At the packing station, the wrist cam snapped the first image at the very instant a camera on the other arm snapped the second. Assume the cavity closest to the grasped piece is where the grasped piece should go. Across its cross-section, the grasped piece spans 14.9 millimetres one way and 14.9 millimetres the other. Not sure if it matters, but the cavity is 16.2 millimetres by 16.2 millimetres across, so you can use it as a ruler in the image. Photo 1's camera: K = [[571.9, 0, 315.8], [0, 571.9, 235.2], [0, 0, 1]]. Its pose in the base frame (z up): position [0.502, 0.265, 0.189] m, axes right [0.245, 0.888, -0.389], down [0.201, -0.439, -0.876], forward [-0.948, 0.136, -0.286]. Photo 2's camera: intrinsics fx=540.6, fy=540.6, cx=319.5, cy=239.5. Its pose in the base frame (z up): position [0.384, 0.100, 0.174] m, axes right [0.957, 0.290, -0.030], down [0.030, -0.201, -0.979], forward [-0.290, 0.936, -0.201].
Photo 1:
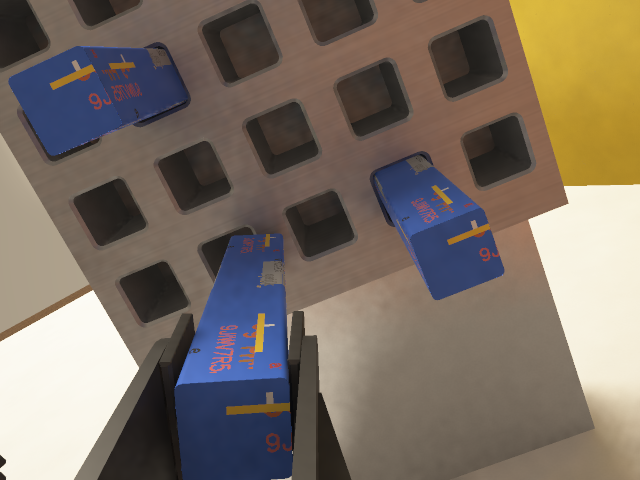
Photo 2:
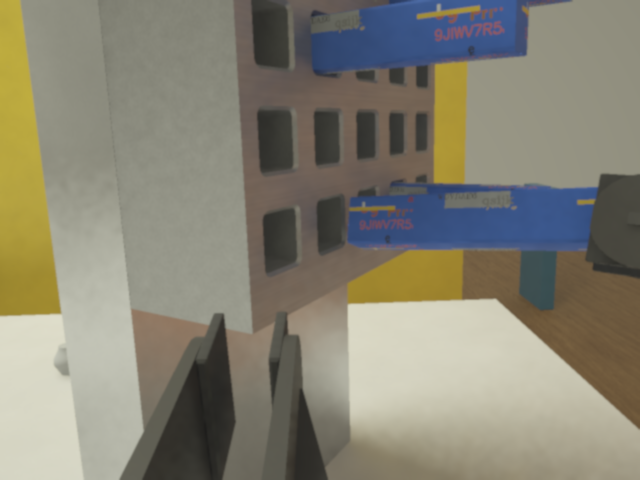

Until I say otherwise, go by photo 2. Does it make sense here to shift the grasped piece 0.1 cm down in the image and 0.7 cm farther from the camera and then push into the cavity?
Not yet. That move goes the wrong way. Swing the grasped piece's rear end 4.7 deg down in the image and 3.6 deg closer to the camera, pivoting on its tip. Twist it 21.1 deg counterclockwise, as seen from its rear end. Shift the grasped piece 0.1 cm down in the image and 0.7 cm closer to the camera. Then push it straight in.
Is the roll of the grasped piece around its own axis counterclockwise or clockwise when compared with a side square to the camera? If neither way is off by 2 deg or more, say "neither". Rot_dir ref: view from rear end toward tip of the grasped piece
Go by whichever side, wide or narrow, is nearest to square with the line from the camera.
clockwise
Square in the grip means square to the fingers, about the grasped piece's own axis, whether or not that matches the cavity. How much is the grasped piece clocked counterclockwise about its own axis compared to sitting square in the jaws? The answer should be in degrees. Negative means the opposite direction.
0.4
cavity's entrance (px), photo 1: [235, 260]
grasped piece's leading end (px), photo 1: [258, 260]
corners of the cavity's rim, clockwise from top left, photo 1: [198, 246], [248, 225], [271, 273], [222, 293]
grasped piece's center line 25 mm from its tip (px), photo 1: [254, 286]
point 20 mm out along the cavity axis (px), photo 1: [226, 286]
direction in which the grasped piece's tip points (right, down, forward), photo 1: [-0.07, -0.21, 0.97]
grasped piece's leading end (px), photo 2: [357, 224]
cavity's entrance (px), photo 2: [331, 224]
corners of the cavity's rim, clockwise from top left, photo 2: [318, 202], [343, 195], [344, 243], [319, 253]
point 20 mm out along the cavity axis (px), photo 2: [389, 228]
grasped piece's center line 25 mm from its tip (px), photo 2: [433, 222]
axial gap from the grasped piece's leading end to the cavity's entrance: 0.5 cm
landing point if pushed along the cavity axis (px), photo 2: [343, 222]
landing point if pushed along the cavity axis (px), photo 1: [259, 253]
